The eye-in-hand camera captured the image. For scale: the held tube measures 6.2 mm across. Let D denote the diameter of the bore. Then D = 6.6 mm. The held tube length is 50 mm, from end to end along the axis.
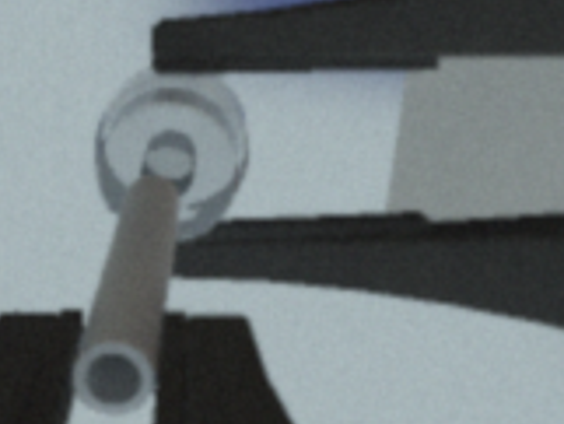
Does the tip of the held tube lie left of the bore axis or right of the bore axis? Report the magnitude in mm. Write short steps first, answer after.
Tip at (152, 201), bore at (167, 173)
Gap along the axis ≈ 11.9 mm
Pushed straight in, it lands at (158, 176)
Its miss has a component of 9.4 px left
Scale that way ≈ 8.24 px/mm
Offset = 9.4 / 8.24 = 1.1 mm
Final answer: left, 1.1 mm
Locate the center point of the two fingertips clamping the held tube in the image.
(123, 333)
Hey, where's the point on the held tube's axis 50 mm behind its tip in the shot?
(113, 376)
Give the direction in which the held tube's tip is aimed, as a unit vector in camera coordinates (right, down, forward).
[0.11, -0.24, 0.96]
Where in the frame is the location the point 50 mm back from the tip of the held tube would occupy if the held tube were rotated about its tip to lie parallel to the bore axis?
(113, 376)
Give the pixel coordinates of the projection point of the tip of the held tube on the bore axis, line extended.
(162, 199)
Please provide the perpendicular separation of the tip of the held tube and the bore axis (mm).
1.2 mm
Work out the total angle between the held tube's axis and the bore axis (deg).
0°
